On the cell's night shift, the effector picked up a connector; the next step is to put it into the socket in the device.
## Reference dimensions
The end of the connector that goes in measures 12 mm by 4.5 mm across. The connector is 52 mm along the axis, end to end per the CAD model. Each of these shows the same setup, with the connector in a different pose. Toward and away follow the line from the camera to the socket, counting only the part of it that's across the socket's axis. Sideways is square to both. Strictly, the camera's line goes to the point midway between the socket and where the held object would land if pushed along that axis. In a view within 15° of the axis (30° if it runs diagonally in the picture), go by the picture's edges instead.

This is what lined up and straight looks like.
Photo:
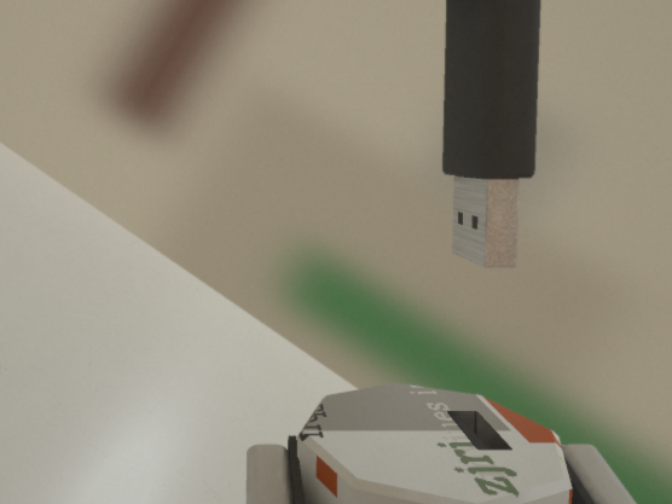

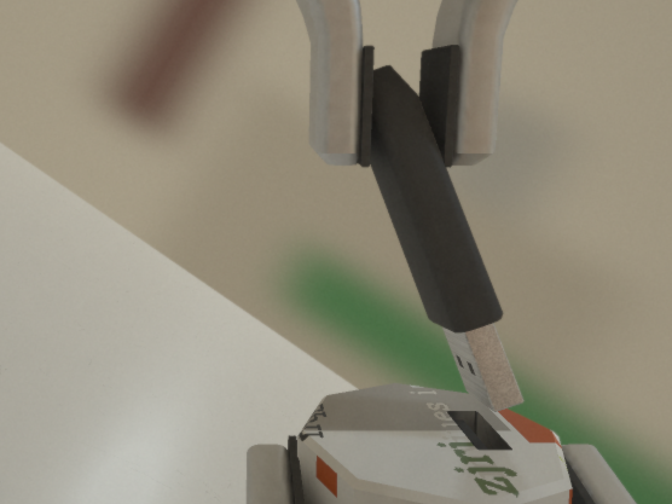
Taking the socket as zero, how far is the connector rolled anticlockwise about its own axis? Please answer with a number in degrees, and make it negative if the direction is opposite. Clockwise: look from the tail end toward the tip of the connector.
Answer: -1.9

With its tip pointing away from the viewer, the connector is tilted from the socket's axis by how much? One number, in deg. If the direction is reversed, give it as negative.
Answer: -1.5

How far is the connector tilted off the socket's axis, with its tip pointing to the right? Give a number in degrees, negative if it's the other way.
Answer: 21.6

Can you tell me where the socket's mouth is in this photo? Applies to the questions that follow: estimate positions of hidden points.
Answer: [477, 429]

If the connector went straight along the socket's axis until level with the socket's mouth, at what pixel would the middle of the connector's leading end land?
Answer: [493, 423]

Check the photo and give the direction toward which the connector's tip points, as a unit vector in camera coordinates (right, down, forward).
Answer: [0.33, 0.94, -0.10]

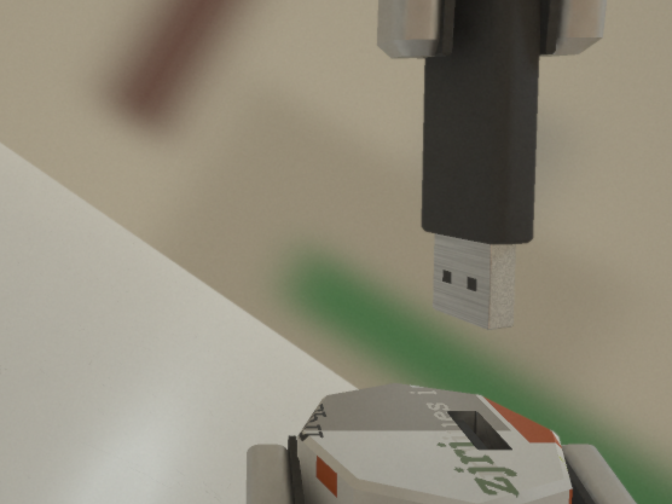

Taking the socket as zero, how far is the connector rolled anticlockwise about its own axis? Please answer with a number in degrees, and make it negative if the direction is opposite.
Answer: 19.0

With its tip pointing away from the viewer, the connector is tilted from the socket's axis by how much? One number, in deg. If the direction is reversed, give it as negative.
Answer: 0.0

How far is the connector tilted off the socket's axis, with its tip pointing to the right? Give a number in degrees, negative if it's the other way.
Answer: 0.0

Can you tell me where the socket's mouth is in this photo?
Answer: [477, 429]

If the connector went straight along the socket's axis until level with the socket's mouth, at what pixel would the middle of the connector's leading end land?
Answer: [467, 424]

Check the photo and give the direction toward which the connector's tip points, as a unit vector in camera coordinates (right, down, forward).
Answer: [0.00, 1.00, 0.07]

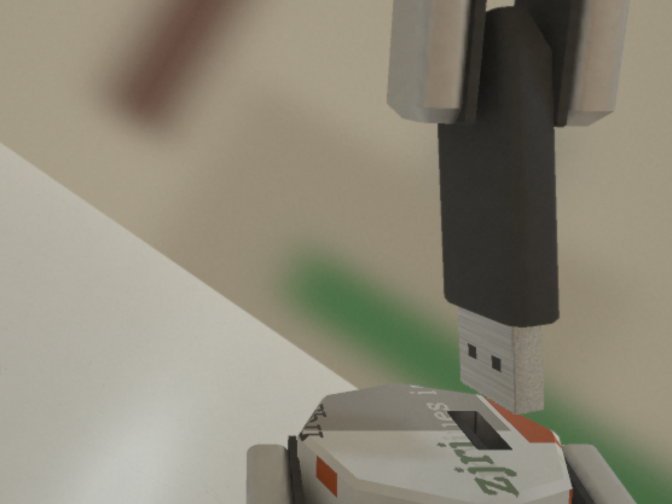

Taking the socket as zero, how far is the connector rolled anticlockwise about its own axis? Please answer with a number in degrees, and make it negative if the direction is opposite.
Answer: 12.6

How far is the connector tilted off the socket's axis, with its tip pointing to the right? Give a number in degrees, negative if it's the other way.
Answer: 3.3

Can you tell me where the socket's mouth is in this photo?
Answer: [477, 429]

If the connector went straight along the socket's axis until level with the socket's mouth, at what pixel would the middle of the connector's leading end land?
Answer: [498, 442]

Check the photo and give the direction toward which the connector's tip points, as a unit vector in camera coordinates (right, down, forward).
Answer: [0.06, 1.00, 0.06]

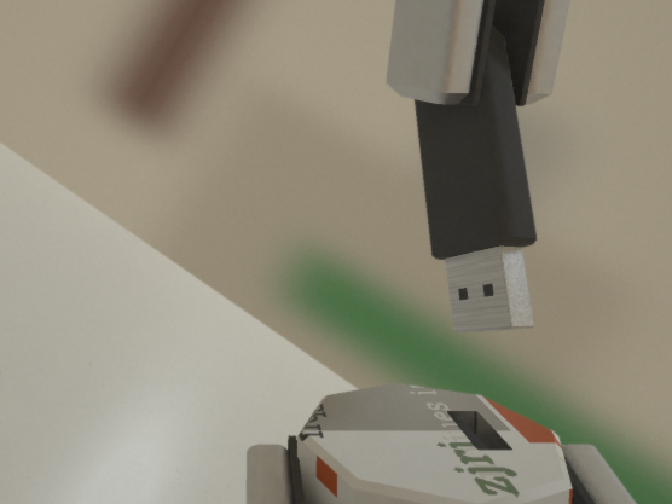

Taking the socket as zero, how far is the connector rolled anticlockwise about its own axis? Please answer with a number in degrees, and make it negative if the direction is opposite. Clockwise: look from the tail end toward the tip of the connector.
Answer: 21.7

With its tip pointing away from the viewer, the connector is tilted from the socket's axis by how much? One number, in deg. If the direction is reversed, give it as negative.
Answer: -17.2

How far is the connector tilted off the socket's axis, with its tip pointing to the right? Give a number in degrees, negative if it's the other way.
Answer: 8.7

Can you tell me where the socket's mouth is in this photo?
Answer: [477, 429]

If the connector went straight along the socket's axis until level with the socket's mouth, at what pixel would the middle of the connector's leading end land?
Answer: [489, 416]

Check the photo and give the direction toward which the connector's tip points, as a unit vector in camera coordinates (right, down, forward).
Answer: [0.02, 0.96, -0.26]

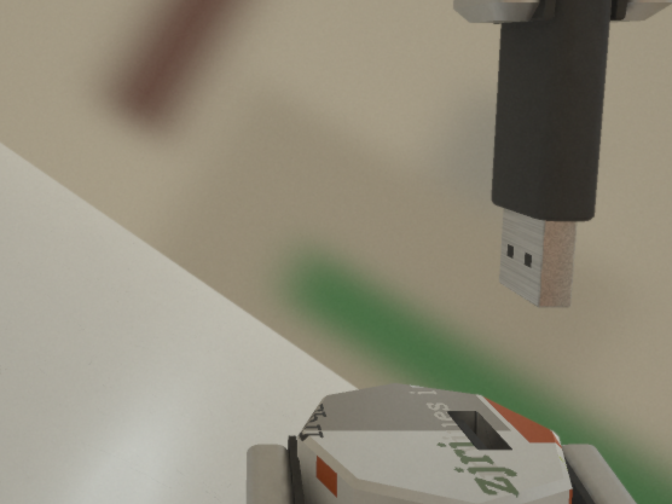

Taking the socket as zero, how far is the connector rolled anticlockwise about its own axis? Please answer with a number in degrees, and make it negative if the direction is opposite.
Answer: 0.0

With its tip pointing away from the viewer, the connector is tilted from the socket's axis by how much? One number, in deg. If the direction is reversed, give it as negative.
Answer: 3.3

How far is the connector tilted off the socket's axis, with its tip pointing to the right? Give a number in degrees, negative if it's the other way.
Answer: -1.5

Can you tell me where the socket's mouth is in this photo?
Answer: [477, 429]

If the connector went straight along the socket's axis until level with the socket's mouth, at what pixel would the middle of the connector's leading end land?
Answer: [527, 431]

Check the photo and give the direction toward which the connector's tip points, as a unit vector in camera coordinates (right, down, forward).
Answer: [0.00, 0.99, 0.13]

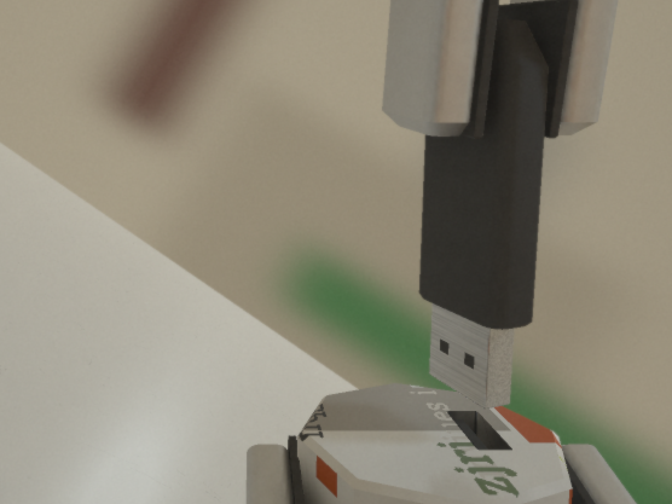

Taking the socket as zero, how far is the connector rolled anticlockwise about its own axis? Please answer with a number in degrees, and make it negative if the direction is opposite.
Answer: 19.6

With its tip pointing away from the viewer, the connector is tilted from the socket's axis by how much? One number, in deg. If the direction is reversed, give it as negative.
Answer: 3.3

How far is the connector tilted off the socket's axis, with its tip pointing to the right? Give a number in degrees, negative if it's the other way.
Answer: -1.2

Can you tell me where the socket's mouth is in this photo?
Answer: [477, 429]

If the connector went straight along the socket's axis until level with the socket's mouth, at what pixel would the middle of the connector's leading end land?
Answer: [466, 427]

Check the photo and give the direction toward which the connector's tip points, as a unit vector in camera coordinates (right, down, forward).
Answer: [0.00, 0.99, 0.13]

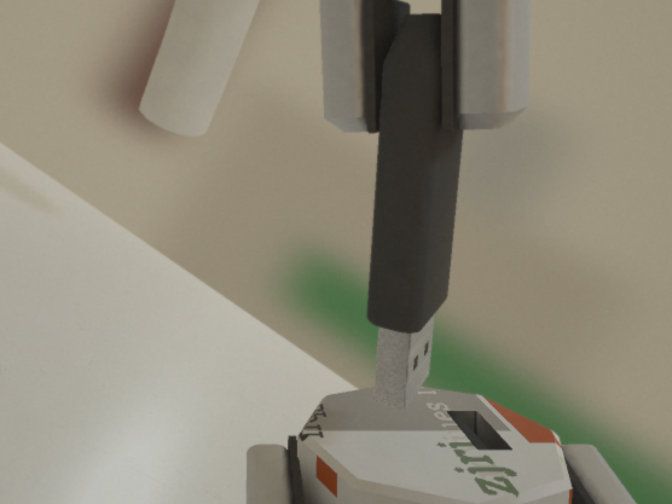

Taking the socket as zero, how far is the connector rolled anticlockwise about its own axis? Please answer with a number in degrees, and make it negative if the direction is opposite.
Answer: -32.6

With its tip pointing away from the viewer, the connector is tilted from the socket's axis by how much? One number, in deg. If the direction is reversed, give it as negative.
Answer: 7.0

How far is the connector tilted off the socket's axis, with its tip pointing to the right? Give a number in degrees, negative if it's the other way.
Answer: -3.6

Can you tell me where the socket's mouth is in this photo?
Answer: [477, 429]

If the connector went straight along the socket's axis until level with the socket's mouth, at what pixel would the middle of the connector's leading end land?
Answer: [401, 429]

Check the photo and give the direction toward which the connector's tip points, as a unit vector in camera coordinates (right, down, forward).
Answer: [-0.02, 0.98, 0.20]
